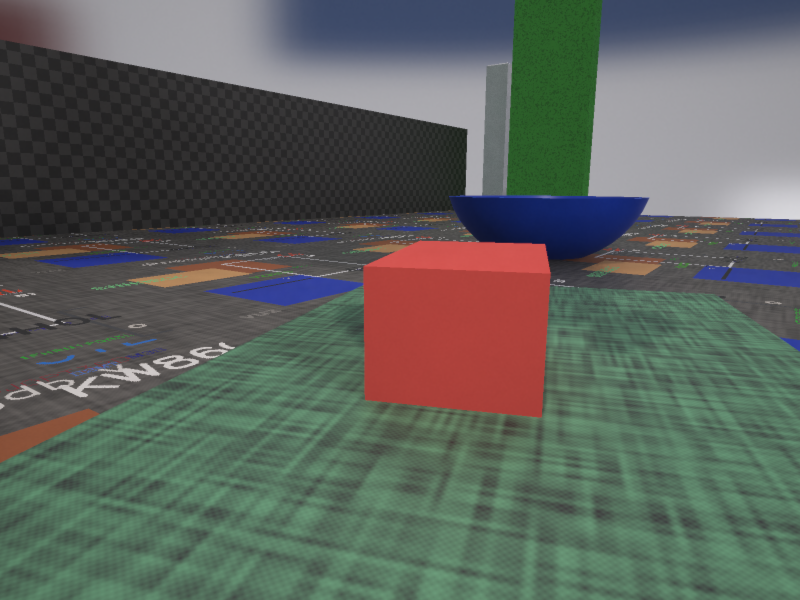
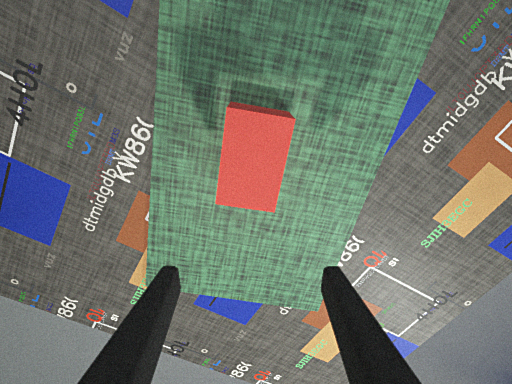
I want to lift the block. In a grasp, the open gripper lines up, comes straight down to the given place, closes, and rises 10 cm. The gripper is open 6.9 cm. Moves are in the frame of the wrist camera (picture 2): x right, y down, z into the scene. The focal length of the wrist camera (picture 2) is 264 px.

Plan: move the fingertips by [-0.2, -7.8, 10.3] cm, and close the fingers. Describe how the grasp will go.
It's held firmly, and lifts cleanly.
